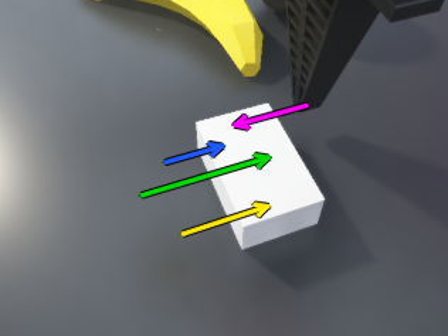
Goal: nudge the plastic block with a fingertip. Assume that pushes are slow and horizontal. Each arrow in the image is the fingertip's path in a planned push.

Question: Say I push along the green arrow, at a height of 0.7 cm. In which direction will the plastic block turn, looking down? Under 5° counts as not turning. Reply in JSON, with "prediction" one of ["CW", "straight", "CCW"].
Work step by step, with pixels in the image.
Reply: The push goes from (142, 195) to (267, 157).
In the image, it goes mostly right.
The center of mass is at (255, 172).
The push's line passes above the center of mass.
Pushing right, above the center of mass, turns it clockwise.
Answer: {"prediction": "CW"}
